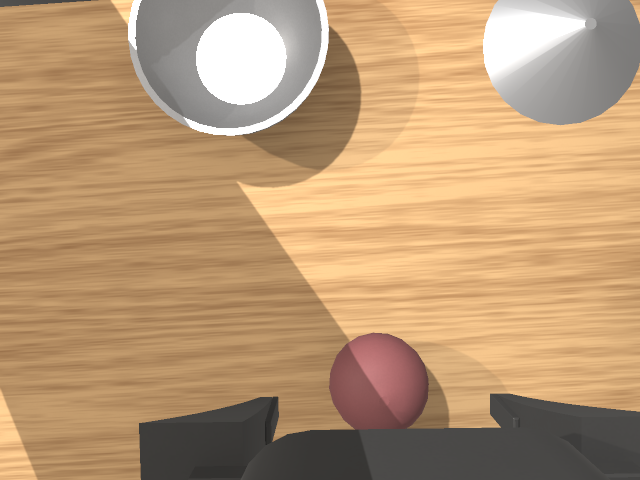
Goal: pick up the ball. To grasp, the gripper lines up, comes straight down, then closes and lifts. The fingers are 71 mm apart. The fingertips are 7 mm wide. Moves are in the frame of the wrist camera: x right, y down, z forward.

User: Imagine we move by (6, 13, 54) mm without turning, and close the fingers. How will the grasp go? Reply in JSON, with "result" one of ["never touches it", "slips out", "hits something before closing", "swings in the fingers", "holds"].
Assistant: {"result": "holds"}

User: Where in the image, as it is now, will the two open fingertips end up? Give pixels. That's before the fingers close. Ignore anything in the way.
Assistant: (302, 393) and (459, 391)
